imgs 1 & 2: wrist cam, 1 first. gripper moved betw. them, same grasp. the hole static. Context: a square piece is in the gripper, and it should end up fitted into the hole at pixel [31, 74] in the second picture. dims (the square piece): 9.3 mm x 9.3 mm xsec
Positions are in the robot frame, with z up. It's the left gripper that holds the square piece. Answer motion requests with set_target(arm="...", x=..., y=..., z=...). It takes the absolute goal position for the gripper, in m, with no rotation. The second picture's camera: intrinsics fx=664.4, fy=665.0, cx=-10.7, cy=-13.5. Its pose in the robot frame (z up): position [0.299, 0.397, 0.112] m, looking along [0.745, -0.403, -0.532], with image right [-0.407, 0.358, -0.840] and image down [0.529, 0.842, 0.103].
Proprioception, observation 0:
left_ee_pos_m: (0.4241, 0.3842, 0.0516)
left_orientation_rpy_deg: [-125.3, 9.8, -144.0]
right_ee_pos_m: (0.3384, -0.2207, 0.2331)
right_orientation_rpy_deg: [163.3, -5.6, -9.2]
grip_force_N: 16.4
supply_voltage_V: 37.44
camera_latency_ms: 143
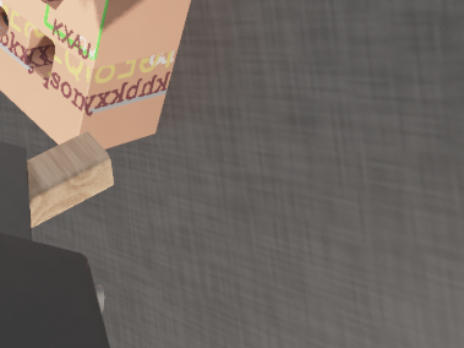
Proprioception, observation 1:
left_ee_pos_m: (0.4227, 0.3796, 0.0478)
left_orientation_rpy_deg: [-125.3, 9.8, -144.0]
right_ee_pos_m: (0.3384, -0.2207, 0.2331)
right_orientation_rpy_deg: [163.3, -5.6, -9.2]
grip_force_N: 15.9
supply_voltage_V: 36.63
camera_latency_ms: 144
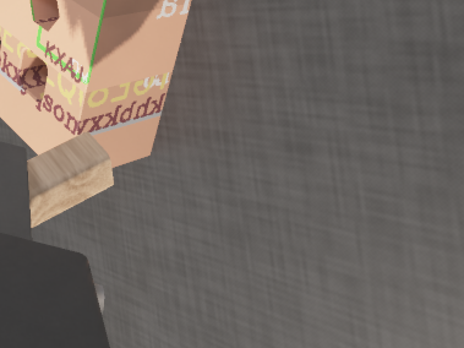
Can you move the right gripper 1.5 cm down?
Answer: set_target(arm="right", x=0.3384, y=-0.2207, z=0.2181)
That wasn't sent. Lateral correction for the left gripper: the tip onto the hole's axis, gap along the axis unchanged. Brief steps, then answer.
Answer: Now at (0.4227, 0.3796, 0.0478)
Move by (0.0182, -0.0268, 0.0000)
x: 0.4227 + 0.0182 = 0.4409
y: 0.3796 - 0.0268 = 0.3528
z: 0.0478 + 0.0000 = 0.0478
Final answer: set_target(arm="left", x=0.4409, y=0.3528, z=0.0478)
